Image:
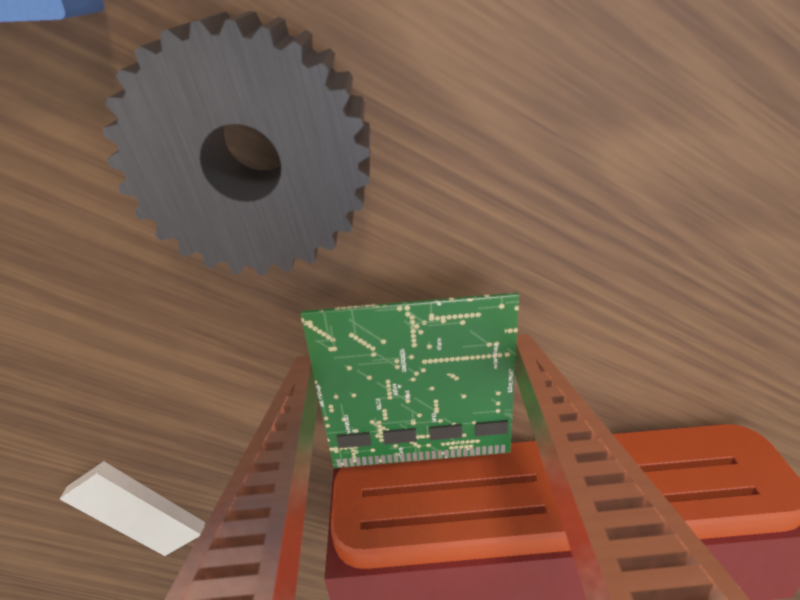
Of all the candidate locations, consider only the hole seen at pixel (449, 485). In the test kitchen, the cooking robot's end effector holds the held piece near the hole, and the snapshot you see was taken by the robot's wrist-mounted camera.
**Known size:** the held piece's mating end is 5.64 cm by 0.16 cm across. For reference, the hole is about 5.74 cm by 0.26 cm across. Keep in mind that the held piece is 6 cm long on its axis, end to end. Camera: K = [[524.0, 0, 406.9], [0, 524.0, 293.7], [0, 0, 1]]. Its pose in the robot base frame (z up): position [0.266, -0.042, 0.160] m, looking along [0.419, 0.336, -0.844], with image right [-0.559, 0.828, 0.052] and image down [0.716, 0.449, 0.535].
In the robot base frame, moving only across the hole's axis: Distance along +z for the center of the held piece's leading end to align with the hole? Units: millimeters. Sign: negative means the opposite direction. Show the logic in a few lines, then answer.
Move right ≈ 8.3 mm, along [-0.61, 0.79, 0.05]
Move farther from the camera ≈ -1.8 mm, along [-0.03, 0.04, -1.00]
z: 8.3 × 0.05 + -1.8 × -1.0 = 2.2 mm
So: 2.2
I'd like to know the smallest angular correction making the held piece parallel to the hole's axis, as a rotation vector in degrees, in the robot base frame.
[0, 0, 0]
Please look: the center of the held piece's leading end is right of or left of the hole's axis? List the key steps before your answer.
Leading end at (422, 458), hole at (449, 485)
Gap along the axis ≈ 11.5 mm
Pushed straight in, it lands at (423, 481)
Its miss has a component of 25.1 px left
Scale that way ≈ 3.04 px/mm
Offset = 25.1 / 3.04 = 8.3 mm
So: Left
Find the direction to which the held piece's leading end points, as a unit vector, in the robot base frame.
[0.79, 0.61, 0.00]
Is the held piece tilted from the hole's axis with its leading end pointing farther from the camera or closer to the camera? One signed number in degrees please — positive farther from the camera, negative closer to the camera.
0
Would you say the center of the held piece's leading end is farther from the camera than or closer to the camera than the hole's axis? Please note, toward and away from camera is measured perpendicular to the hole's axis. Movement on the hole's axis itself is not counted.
Farther
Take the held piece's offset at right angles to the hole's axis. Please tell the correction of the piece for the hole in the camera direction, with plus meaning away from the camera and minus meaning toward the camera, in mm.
-1.8 mm
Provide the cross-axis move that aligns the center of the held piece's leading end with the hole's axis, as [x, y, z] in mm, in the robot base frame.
[-5.0, 6.4, 2.2]
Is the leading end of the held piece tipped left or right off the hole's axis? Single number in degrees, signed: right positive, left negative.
0
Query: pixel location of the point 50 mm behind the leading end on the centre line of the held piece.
(412, 333)
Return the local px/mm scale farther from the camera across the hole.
2.6
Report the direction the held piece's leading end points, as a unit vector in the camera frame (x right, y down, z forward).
[0.07, 0.84, 0.54]
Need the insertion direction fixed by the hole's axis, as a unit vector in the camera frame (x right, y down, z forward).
[0.07, 0.84, 0.54]
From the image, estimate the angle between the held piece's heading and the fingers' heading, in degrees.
91 degrees
